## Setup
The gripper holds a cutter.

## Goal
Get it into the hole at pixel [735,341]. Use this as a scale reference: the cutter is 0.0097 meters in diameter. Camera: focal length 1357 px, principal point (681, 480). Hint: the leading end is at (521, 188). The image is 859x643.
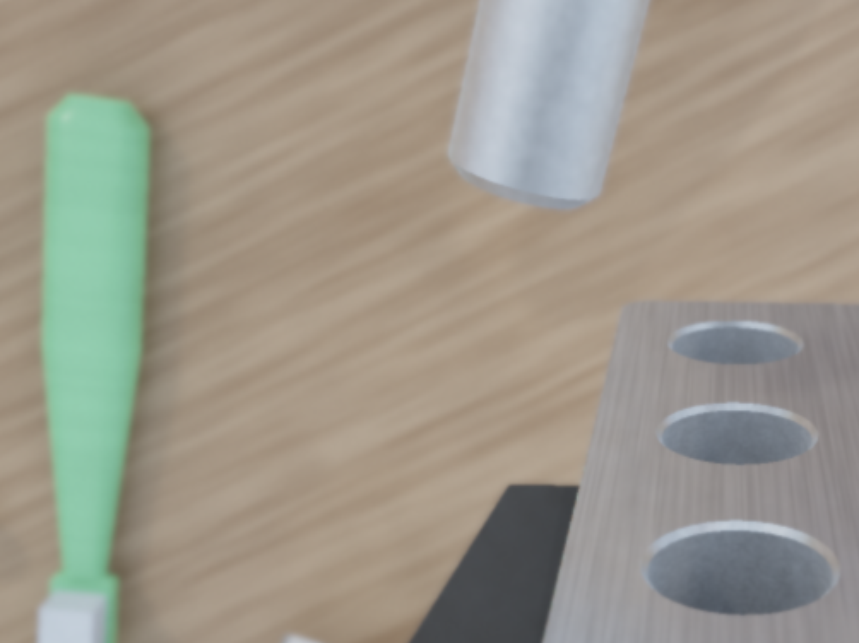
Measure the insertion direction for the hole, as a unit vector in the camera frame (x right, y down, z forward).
[-0.01, 0.91, 0.41]

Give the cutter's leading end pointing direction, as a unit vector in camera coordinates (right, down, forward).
[-0.27, 0.88, 0.39]

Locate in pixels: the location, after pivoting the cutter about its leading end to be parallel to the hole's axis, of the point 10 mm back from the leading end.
(514, 20)

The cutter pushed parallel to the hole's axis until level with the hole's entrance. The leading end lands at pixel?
(531, 432)

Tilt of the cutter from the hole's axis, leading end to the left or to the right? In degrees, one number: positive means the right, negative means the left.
-15

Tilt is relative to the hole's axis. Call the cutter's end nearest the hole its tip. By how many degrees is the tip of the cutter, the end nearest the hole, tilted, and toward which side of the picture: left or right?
15° to the left

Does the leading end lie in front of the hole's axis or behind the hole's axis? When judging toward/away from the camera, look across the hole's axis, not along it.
in front

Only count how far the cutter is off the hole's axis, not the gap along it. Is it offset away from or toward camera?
Toward
